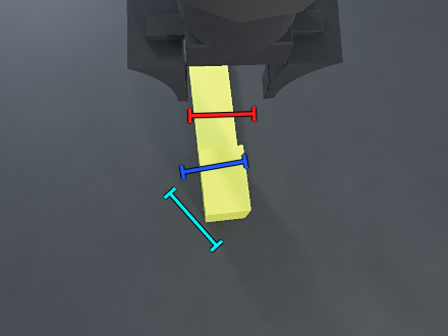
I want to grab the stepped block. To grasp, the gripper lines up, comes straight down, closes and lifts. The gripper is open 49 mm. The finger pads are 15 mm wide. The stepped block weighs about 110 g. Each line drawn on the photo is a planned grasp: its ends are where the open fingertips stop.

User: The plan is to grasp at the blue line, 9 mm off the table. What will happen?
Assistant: It's held firmly, and lifts cleanly.
